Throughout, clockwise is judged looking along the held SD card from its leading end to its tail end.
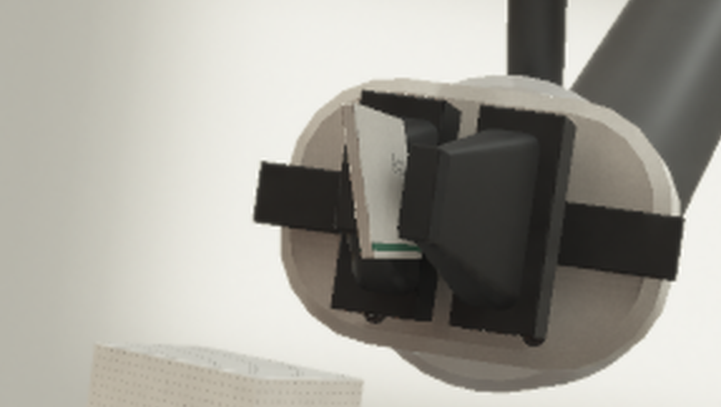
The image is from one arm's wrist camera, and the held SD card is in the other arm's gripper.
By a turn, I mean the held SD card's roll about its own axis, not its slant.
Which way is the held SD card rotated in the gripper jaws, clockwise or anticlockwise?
Anticlockwise

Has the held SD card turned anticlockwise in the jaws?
Yes
